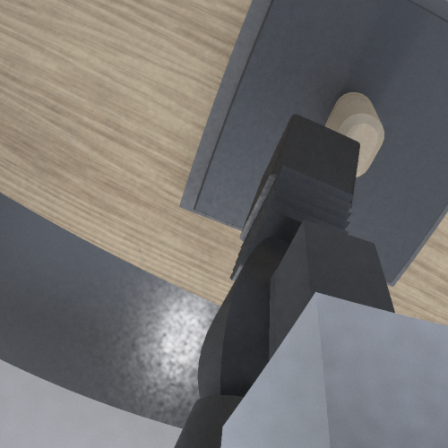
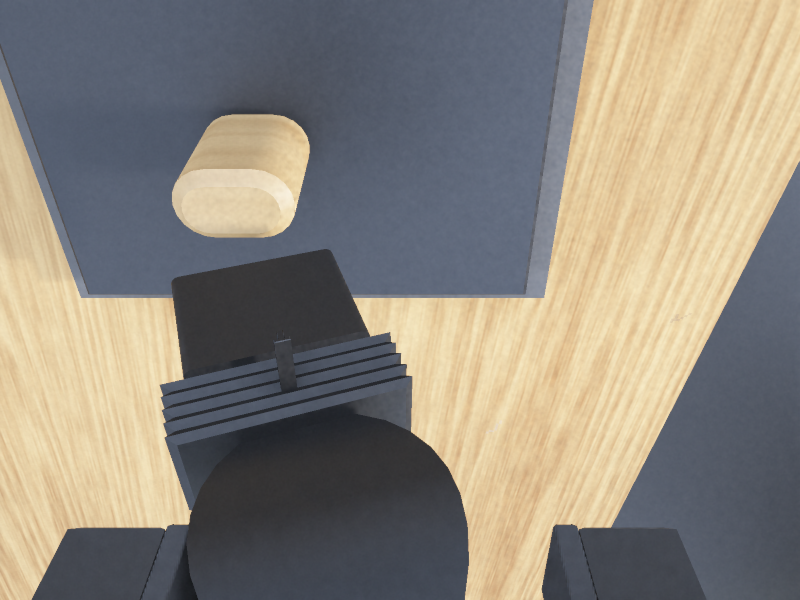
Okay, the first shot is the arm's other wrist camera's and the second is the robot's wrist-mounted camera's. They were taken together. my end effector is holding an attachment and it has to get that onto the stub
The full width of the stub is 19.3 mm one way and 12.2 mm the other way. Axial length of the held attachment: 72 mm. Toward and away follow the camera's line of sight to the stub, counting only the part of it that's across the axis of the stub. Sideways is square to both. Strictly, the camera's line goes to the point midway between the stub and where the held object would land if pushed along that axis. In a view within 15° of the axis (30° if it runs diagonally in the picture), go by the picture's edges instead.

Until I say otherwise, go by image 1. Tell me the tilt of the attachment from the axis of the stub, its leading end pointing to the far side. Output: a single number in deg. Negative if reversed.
-15
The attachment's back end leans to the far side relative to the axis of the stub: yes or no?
yes
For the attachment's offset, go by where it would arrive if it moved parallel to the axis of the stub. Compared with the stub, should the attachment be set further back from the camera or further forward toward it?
Further back
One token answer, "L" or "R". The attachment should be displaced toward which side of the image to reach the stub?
R
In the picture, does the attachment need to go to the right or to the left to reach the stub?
It needs to go to the right.
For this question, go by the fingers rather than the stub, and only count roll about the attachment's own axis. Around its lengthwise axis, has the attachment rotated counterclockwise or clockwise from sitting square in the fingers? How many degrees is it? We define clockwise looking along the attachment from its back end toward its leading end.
0°
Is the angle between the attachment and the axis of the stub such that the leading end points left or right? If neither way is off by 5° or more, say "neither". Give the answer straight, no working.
right
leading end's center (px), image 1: [308, 162]
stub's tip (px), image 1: [355, 150]
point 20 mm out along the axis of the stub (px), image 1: [364, 186]
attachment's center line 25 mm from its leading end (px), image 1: [284, 245]
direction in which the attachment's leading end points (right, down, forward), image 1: [0.23, -0.72, 0.65]
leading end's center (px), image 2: [260, 304]
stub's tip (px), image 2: [231, 210]
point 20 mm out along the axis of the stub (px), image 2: [200, 287]
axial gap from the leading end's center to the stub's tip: 9.1 mm
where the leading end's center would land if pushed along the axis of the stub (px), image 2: [269, 271]
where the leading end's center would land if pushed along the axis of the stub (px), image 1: [308, 147]
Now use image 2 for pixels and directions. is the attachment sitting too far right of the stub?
yes
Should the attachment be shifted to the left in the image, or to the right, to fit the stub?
It should be shifted to the left.
